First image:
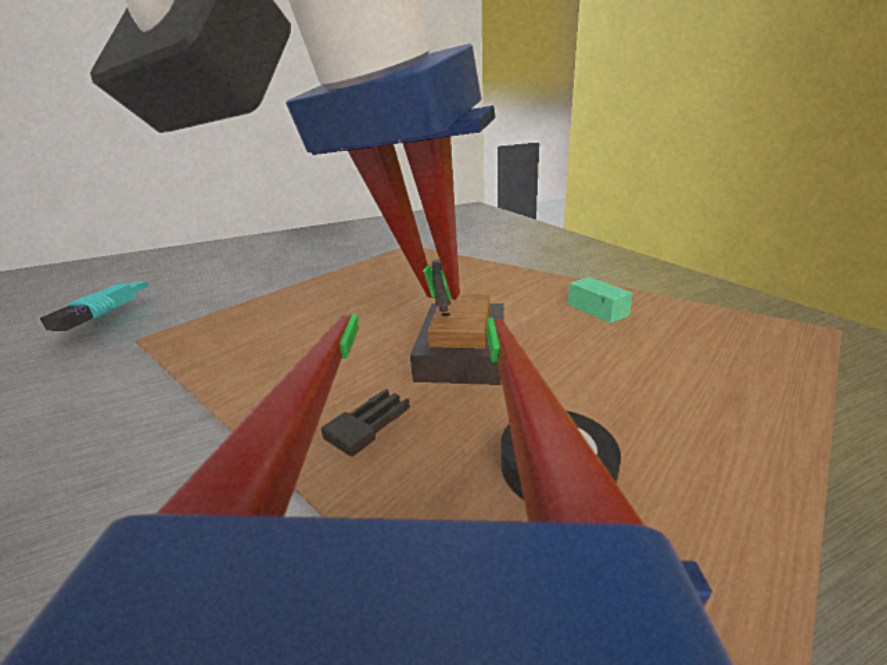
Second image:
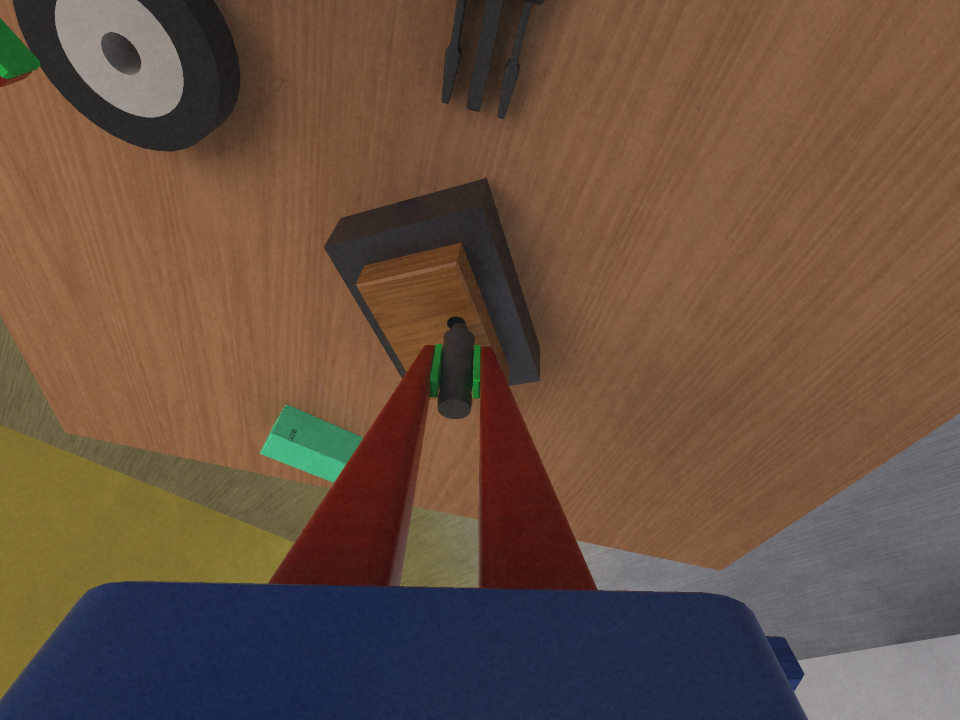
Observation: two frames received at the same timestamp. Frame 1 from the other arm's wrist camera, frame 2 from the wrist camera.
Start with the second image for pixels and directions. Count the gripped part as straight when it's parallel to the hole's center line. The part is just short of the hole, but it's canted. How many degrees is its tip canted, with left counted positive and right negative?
+4°

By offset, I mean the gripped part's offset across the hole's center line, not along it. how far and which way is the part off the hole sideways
1.4 mm right

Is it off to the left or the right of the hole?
right

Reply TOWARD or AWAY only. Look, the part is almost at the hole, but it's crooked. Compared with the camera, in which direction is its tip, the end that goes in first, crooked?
TOWARD

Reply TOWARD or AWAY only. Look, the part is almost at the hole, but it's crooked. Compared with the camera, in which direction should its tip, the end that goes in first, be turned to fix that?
AWAY
